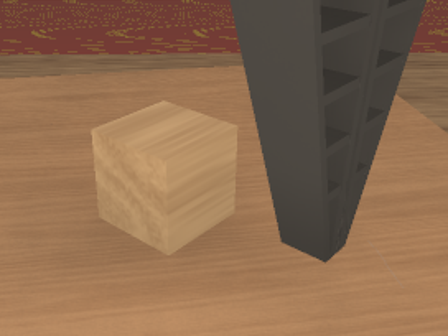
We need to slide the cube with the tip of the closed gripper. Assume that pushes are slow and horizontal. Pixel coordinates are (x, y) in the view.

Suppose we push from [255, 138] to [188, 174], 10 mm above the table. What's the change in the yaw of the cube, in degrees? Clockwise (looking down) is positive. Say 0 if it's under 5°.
0
